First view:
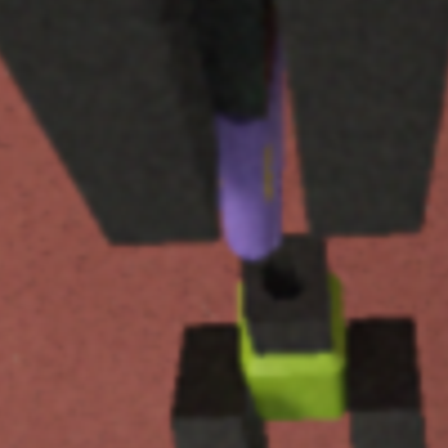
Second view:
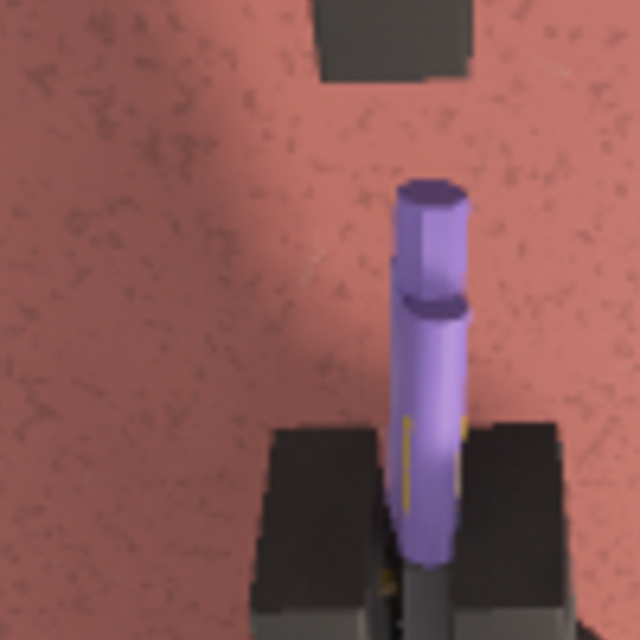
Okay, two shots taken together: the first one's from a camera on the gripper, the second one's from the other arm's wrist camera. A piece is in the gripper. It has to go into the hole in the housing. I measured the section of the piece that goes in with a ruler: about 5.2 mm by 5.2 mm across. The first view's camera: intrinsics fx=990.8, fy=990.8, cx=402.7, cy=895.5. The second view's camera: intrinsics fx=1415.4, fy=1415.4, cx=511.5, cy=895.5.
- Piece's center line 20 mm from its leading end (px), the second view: x=424, y=434
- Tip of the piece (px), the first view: x=257, y=228
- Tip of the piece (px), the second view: x=432, y=192
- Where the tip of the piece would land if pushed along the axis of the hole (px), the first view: x=269, y=284
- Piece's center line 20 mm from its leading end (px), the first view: x=249, y=111
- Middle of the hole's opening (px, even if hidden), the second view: x=397, y=44
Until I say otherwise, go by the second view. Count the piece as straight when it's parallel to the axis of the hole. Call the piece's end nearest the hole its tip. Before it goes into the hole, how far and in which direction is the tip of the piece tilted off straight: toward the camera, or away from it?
7° away from the camera
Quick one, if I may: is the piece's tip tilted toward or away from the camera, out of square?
Away
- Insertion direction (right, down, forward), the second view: [-0.02, -0.56, -0.83]
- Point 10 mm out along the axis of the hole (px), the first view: x=273, y=222
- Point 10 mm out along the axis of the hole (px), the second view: x=409, y=185
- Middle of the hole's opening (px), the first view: x=284, y=277
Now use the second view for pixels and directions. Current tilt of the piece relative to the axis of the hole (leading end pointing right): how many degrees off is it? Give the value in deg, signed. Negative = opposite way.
6
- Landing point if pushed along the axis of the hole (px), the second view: x=423, y=48
